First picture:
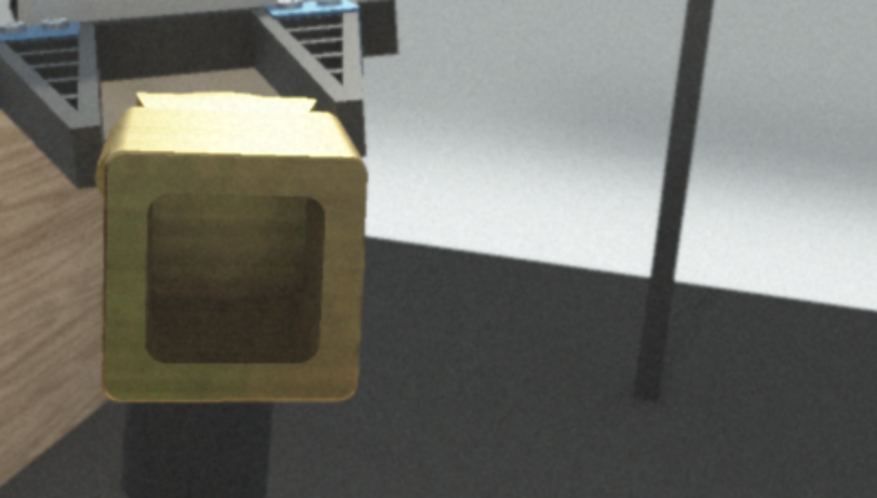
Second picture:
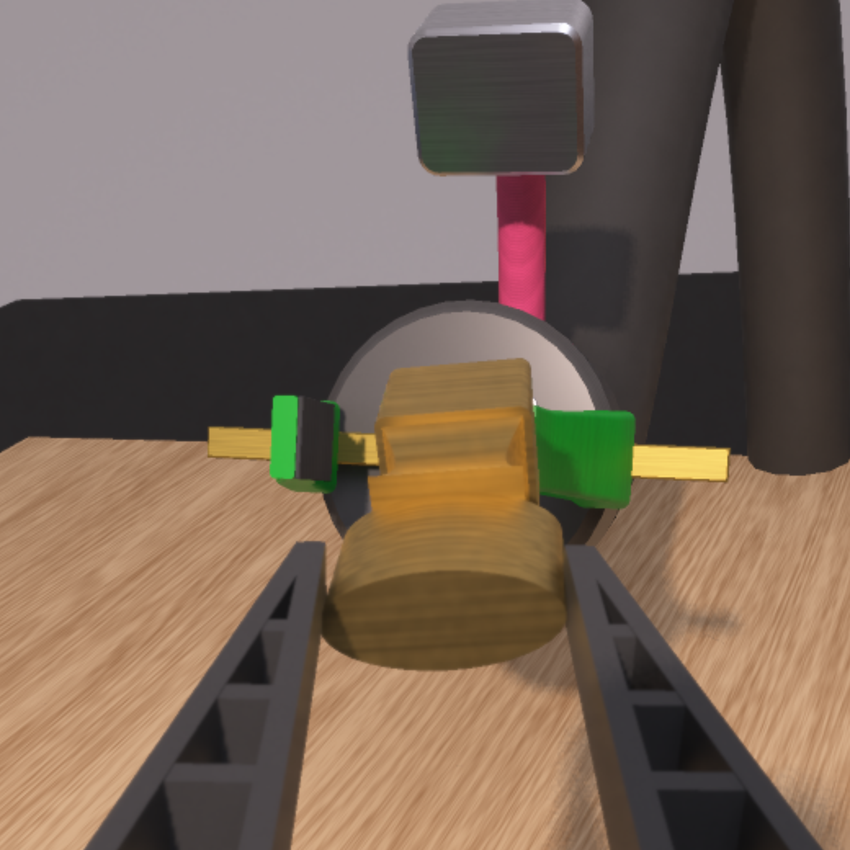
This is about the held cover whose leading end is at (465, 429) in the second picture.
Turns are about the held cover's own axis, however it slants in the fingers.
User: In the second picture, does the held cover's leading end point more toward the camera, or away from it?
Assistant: away
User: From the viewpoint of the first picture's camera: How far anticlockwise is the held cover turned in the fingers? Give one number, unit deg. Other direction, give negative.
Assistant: -7.1
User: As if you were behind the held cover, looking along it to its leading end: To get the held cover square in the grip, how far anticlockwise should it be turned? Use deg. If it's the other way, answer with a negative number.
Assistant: -7.1
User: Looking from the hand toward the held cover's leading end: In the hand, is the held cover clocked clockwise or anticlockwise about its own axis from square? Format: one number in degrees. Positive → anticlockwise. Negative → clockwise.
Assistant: 7.1
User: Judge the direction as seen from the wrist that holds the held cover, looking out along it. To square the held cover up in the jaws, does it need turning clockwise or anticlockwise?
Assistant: clockwise
